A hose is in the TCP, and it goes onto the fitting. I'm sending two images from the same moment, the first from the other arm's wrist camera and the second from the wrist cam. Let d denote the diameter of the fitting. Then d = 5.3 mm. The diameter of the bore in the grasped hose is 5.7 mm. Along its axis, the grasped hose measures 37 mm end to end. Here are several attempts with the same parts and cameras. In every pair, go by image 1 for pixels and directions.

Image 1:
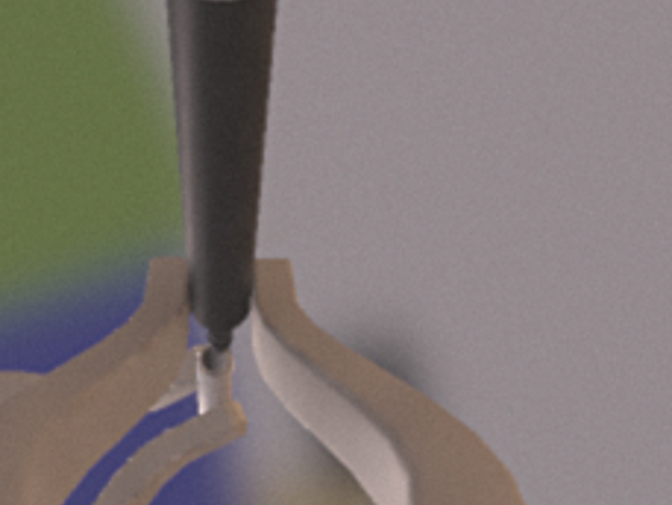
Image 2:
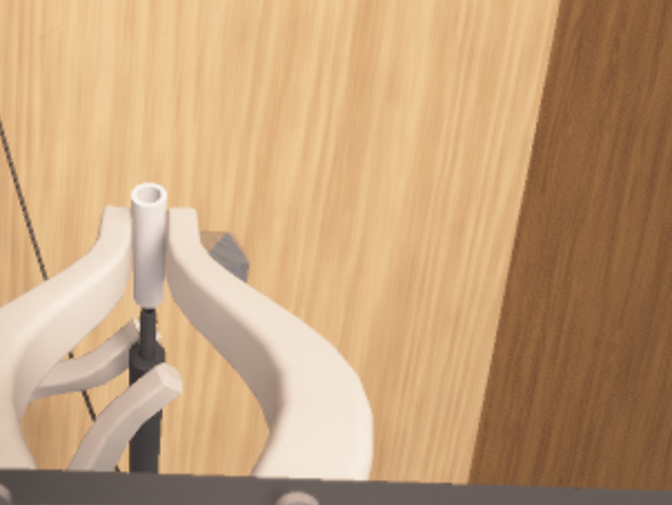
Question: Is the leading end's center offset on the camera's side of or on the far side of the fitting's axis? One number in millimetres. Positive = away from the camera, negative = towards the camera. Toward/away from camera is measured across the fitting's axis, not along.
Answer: -0.6
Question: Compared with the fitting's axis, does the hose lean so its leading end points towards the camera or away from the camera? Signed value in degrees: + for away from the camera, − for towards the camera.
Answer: 0.8
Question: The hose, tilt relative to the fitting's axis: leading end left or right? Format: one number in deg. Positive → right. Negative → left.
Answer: 0.0
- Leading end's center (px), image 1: (214, 358)
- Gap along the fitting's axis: 7.4 mm

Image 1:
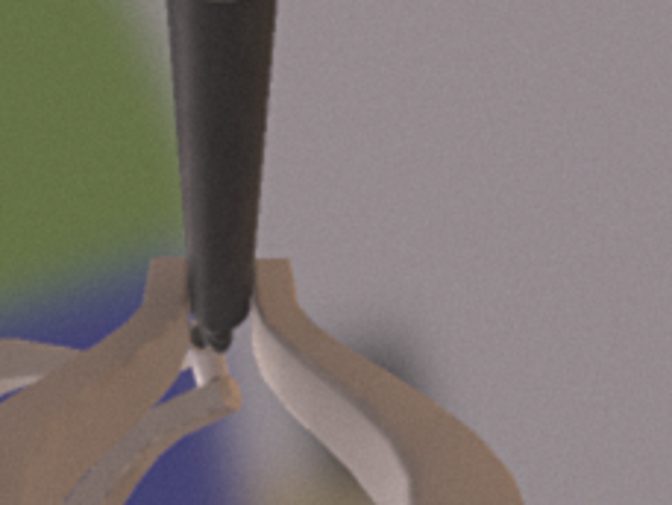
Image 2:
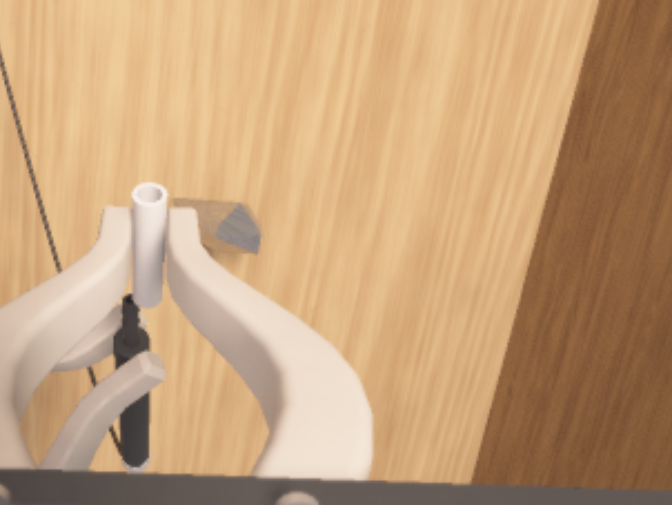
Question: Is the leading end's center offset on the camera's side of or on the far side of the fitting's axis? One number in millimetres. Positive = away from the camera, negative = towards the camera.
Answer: 3.8
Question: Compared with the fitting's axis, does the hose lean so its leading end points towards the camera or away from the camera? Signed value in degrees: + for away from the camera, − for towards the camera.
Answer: -2.1
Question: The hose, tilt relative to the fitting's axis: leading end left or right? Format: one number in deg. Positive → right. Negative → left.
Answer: -3.8
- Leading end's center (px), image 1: (201, 335)
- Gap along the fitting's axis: 5.0 mm
